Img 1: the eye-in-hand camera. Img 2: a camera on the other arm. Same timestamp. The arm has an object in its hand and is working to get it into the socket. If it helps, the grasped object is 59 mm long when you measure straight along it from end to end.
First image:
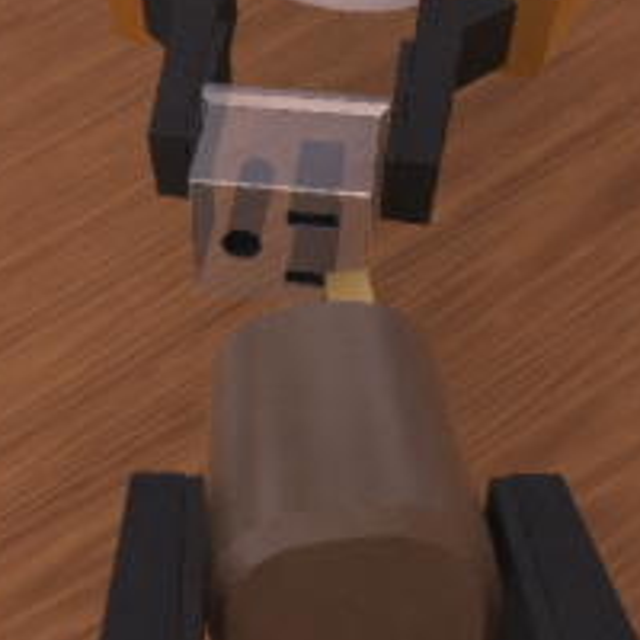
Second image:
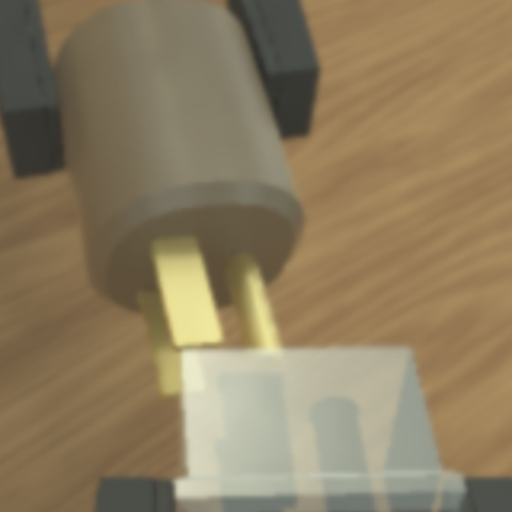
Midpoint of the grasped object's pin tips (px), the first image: (315, 313)
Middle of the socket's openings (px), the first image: (278, 248)
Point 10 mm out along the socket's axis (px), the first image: (270, 294)
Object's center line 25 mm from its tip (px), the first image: (328, 420)
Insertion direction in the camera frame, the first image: [0.15, -0.69, 0.71]
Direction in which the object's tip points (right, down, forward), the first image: [-0.01, -0.53, 0.85]
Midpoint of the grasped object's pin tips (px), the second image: (227, 369)
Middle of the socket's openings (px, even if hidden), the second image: (288, 414)
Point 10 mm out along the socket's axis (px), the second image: (279, 356)
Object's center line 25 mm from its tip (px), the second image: (190, 225)
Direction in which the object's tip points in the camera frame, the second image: [0.20, 0.80, -0.56]
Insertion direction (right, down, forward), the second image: [0.03, 0.67, -0.74]
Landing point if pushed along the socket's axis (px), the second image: (233, 429)
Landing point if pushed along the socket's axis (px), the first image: (322, 265)
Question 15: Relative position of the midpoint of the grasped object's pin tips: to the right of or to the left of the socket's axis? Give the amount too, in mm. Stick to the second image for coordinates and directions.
7 mm left
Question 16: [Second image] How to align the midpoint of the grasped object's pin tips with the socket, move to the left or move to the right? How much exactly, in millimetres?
7 mm right
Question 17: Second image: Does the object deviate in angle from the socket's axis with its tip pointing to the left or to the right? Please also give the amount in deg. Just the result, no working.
8° right
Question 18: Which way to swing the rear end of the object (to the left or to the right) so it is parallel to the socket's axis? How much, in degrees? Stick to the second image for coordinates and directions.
8° right
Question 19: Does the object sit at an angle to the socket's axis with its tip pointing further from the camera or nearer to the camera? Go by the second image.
Further
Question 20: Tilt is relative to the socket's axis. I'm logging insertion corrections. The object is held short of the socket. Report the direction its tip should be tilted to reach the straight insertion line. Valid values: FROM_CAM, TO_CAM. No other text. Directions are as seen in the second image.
TO_CAM
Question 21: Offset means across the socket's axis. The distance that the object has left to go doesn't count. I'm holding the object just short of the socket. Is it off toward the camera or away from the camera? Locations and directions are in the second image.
It's off away from the camera.
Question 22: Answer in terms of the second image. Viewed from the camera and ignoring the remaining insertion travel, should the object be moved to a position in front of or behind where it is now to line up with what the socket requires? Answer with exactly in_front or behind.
in_front
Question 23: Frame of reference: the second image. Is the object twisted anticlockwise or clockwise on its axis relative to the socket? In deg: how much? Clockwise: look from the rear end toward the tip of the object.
7° anticlockwise
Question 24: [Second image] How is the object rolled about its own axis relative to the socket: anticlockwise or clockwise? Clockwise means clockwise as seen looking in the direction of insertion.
Anticlockwise
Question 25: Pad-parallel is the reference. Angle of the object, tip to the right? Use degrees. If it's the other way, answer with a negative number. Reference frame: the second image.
0
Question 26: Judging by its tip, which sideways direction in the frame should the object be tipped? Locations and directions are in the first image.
Right
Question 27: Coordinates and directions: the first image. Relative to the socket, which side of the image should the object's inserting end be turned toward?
Right
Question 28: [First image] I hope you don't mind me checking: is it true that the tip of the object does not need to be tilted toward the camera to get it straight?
No
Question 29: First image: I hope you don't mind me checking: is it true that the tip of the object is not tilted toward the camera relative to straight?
Yes
